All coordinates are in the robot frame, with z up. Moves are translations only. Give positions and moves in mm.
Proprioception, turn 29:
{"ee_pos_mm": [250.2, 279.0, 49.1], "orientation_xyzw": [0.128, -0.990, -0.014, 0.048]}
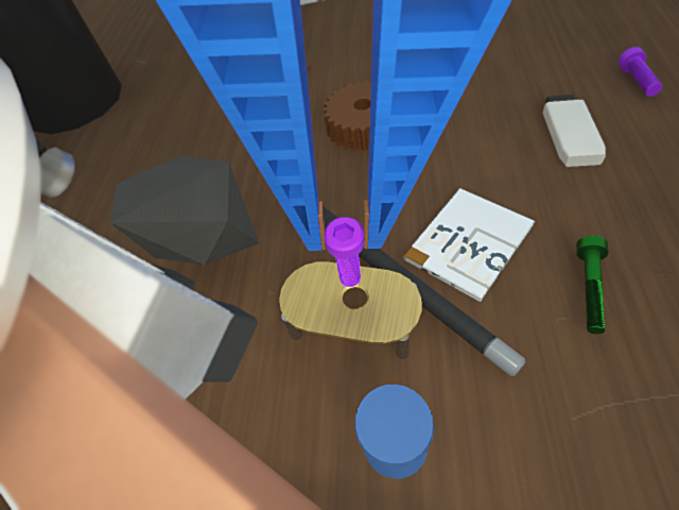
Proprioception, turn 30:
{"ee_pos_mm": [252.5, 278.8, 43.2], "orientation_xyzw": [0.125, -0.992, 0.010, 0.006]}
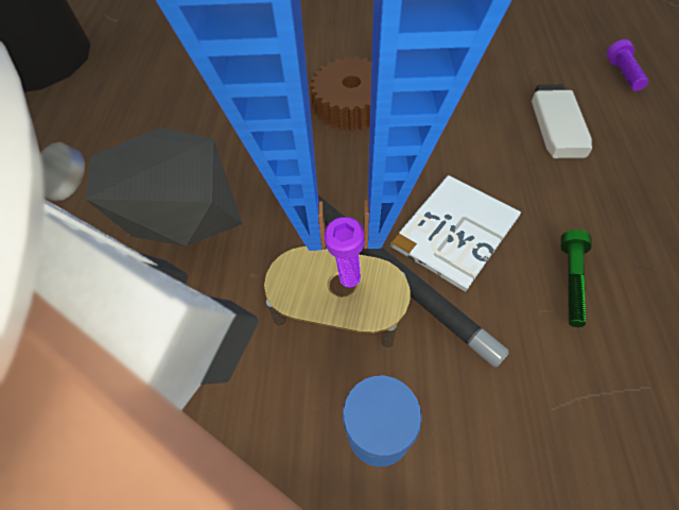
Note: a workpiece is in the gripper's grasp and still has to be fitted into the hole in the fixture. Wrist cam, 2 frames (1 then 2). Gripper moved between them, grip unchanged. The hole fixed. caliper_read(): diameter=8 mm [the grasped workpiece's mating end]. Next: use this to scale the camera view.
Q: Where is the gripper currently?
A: [252.5, 278.8, 43.2]

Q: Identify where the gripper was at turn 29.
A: [250.2, 279.0, 49.1]

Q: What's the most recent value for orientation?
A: [0.125, -0.992, 0.010, 0.006]

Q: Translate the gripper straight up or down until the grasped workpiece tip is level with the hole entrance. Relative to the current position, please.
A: [0.0, 0.0, -1.6]
